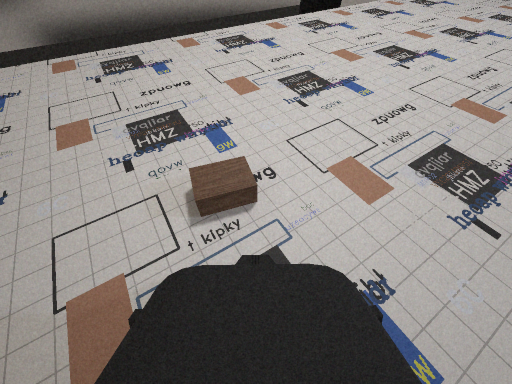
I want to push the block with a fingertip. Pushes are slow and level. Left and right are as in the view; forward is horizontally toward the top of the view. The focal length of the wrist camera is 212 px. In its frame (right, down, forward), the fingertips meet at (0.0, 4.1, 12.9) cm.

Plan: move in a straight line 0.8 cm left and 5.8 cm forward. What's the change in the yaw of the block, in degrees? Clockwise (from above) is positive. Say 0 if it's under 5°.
-19

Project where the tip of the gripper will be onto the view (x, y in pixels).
(245, 186)

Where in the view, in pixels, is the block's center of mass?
(223, 185)

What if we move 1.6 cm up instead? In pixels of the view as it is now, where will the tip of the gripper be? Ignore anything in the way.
(255, 247)

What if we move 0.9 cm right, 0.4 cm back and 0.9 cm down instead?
(270, 270)

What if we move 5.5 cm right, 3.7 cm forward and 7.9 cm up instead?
(384, 104)
